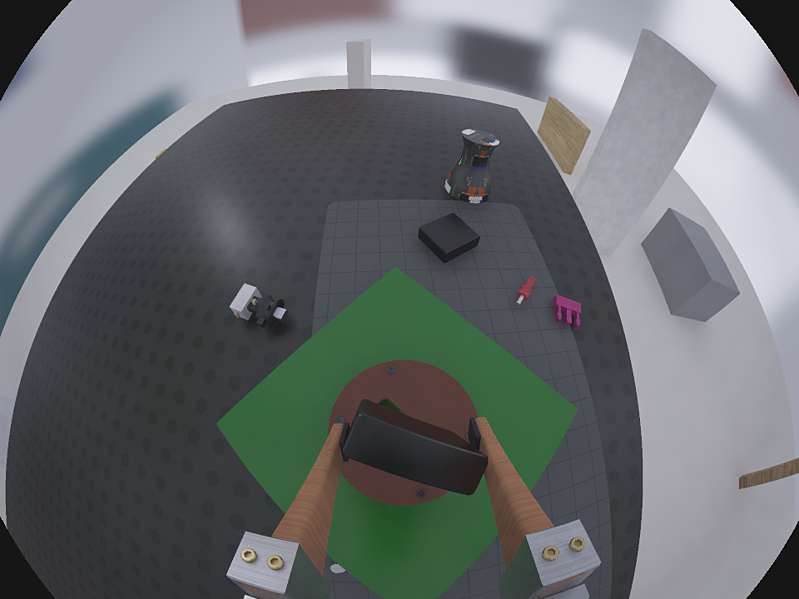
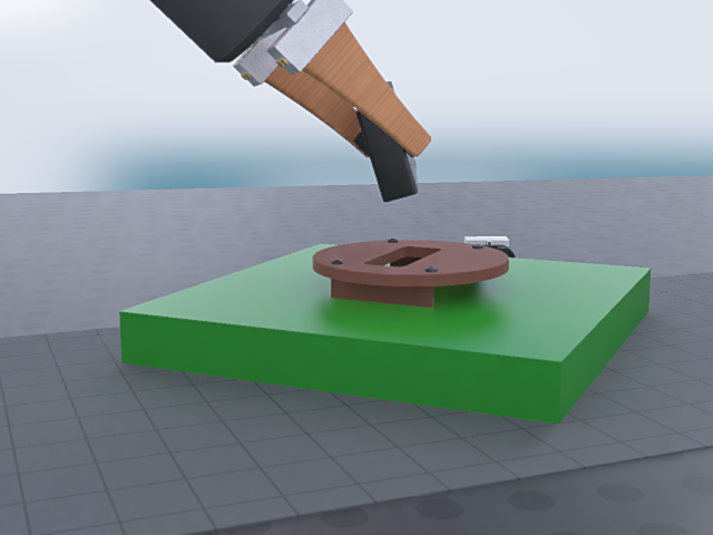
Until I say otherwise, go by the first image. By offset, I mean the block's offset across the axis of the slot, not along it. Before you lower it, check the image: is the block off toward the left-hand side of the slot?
Yes
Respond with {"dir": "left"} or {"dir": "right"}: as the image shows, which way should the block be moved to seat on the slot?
{"dir": "right"}
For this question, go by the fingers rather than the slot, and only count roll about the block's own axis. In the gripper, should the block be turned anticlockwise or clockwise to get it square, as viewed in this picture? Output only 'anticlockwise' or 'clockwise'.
anticlockwise
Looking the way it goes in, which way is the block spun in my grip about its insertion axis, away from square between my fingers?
Clockwise
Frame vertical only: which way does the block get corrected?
Toward the top
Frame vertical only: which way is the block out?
Toward the bottom
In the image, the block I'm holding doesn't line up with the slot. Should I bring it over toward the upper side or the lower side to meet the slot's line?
upper
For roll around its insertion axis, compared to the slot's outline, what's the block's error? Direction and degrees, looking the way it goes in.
Counterclockwise 21.2°
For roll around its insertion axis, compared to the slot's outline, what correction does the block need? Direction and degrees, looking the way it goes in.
Clockwise 21.2°
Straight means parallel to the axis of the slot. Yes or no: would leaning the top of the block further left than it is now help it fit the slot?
yes
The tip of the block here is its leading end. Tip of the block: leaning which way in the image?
Left
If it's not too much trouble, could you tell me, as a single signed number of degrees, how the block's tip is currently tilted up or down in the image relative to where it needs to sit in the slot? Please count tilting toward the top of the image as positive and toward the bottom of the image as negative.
+18.8°
